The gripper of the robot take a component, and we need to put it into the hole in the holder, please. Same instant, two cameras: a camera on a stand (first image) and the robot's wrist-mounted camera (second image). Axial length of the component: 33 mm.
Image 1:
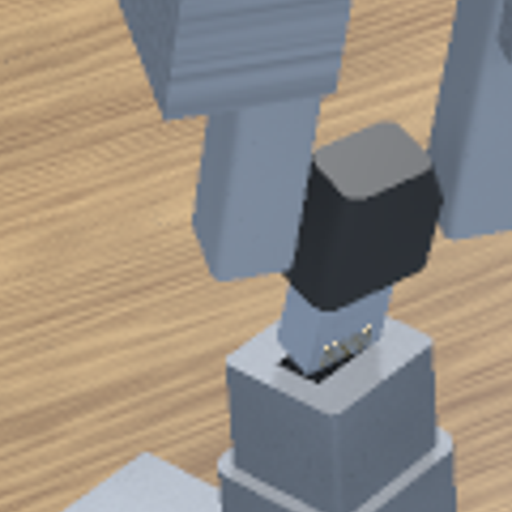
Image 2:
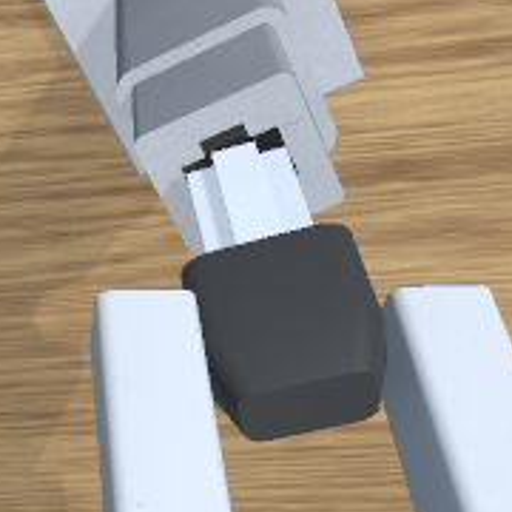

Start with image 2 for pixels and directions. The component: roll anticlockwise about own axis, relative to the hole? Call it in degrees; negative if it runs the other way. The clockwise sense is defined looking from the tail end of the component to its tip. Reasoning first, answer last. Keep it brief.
Across its tip, its midline runs from [191, 190] to [288, 164]
Matched to the hole, that would run from [193, 196] to [286, 158]
So it's rolled about 11° clockwise
=> -11
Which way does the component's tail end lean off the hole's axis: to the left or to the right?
Right
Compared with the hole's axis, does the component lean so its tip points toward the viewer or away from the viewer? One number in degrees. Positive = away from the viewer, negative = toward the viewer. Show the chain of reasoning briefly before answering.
If it were straight, the component would be seen about 29° from end-on
It's seen about 47° from end-on
Its tail end leans 47 - 29 = 18° away from the viewer, so its tip points toward the viewer
=> -18
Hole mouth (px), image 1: [329, 350]
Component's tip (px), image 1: [327, 341]
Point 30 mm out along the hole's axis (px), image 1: [316, 149]
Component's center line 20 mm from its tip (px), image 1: [354, 231]
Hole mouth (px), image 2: [239, 170]
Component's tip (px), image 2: [239, 177]
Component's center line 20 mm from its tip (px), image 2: [278, 308]
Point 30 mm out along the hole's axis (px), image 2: [272, 318]
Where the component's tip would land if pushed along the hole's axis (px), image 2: [238, 171]
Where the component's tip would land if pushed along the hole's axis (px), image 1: [328, 351]
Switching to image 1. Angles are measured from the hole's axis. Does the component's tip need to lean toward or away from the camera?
It needs to lean toward the camera.
